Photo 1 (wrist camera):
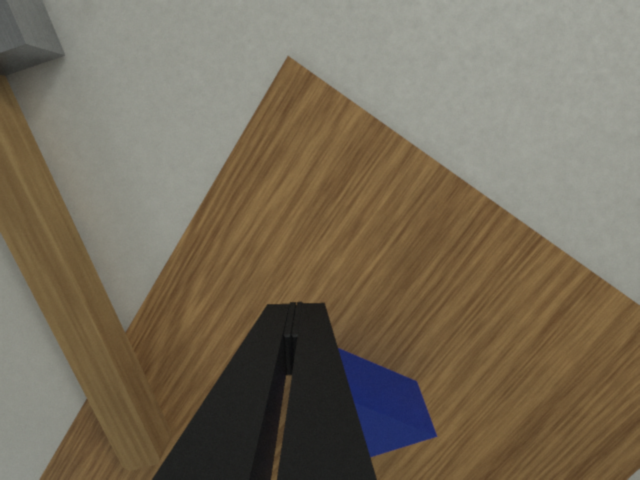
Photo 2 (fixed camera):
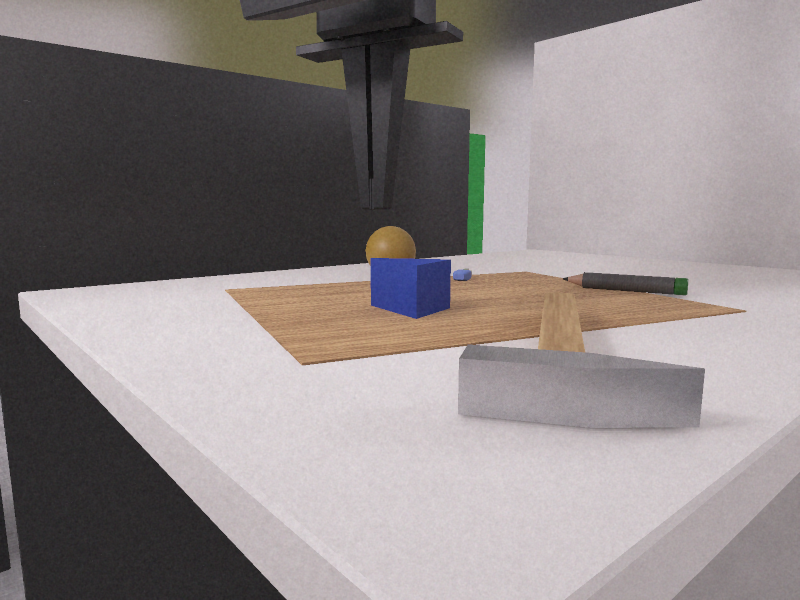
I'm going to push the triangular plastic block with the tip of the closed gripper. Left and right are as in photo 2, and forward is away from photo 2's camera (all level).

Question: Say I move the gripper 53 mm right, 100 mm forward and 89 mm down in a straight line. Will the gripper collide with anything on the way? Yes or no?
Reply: Yes
